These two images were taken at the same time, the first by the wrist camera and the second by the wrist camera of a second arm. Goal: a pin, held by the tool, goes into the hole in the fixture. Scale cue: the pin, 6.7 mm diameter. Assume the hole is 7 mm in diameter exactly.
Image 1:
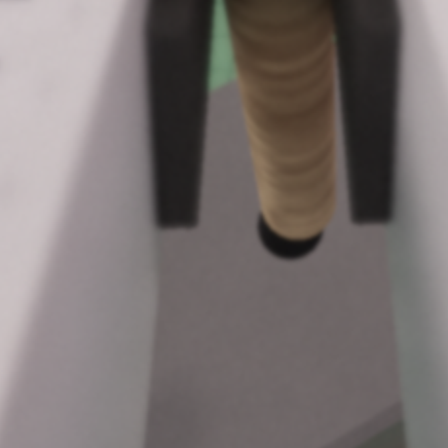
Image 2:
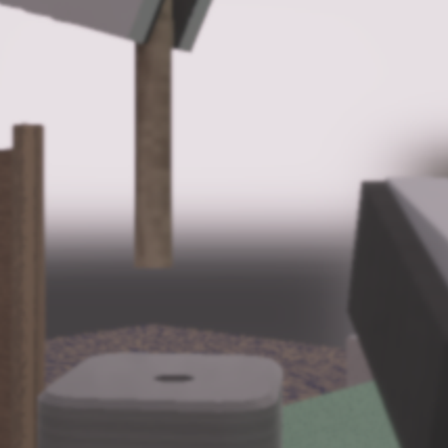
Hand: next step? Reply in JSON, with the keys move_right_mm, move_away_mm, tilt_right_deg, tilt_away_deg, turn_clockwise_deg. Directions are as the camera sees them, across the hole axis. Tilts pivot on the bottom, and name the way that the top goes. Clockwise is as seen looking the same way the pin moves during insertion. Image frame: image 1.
{"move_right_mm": -0.8, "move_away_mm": 3.6, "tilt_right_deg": 1, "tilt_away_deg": 1, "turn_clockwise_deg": 0}
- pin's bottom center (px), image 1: (298, 200)
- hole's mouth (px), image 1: (290, 225)
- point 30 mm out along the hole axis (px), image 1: (286, 111)
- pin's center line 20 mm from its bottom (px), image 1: (290, 116)
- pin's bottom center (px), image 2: (153, 267)
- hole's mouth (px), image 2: (173, 378)
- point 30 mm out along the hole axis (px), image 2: (173, 202)
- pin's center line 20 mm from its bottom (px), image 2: (153, 152)
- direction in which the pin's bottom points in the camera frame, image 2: [0.00, 1.00, -0.07]
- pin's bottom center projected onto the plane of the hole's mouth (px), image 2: (153, 376)
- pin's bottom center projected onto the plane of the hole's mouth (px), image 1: (299, 261)
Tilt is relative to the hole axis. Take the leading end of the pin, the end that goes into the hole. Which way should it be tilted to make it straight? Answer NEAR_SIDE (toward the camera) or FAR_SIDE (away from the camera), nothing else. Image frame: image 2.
FAR_SIDE
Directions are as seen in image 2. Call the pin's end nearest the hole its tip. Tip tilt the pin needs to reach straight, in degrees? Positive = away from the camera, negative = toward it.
+2°
